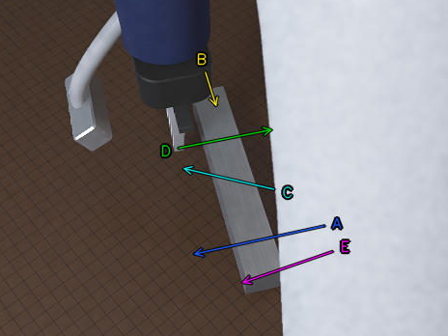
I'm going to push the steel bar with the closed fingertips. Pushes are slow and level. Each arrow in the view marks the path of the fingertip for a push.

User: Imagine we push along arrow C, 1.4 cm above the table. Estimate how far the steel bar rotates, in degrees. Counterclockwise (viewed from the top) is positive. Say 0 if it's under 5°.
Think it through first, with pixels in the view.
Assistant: The push goes from (274, 189) to (184, 168).
In the view, it goes mostly left.
The center of mass is at (233, 181).
The push's line passes through the center of mass.
Pushing left, through the center of mass, slides it with almost no turn.
Answer: 0
